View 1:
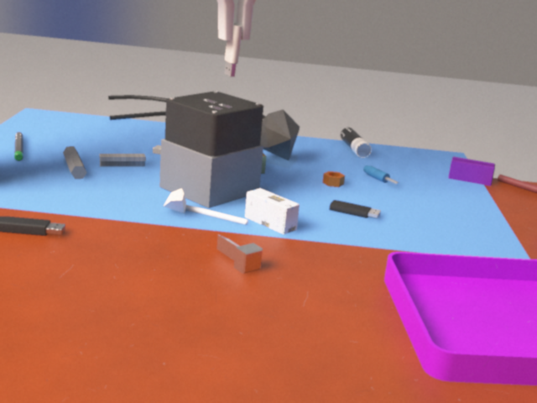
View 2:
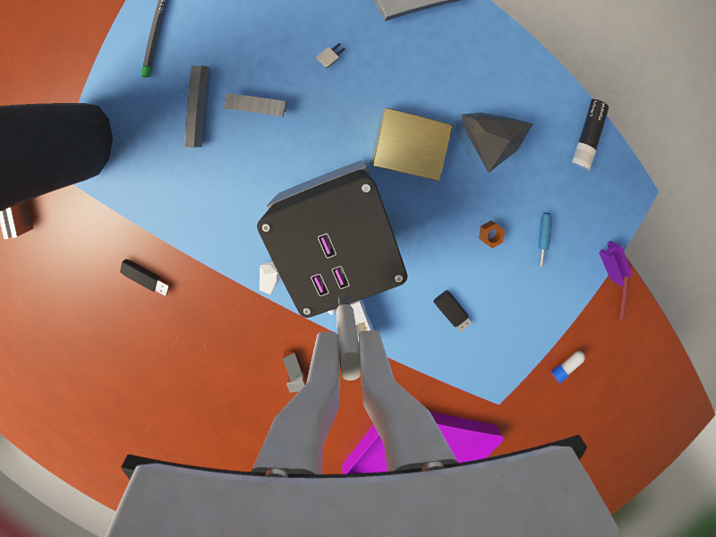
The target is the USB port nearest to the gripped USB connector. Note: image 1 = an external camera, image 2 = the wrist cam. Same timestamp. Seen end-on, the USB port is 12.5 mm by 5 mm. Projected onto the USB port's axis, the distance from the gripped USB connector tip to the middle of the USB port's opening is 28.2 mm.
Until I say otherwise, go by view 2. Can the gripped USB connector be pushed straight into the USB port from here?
No. Swing the gripped USB connector's tail end 2° to the left and 3° toward the viewer, pivoting on its leading end. Roll it 19° anticlockwise, as seen from its tail end. Shift the gripped USB connector 1.0 mm to the left and 1.8 mm toward the viewer. Then guide it straight in.
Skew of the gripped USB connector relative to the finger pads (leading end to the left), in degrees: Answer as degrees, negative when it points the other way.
3
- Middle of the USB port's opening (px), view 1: [225, 105]
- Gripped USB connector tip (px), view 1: [229, 75]
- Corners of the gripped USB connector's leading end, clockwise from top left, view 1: [224, 73], [228, 73], [234, 77], [230, 76]
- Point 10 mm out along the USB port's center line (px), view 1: [226, 94]
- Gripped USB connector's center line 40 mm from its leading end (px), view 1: [235, 29]
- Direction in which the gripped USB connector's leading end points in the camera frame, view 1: [-0.14, 0.91, 0.38]
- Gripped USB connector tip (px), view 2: [343, 304]
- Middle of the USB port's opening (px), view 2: [340, 277]
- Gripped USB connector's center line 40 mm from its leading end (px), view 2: [349, 358]
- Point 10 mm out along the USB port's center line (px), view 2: [340, 285]
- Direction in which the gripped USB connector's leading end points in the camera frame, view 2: [-0.10, -0.43, 0.90]
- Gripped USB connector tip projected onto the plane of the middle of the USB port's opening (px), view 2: [342, 280]
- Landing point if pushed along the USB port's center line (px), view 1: [227, 106]
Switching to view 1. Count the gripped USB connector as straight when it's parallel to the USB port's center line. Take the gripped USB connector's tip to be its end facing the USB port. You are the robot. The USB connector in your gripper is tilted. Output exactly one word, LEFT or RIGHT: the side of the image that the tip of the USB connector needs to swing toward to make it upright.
RIGHT
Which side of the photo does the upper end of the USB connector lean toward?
The right.
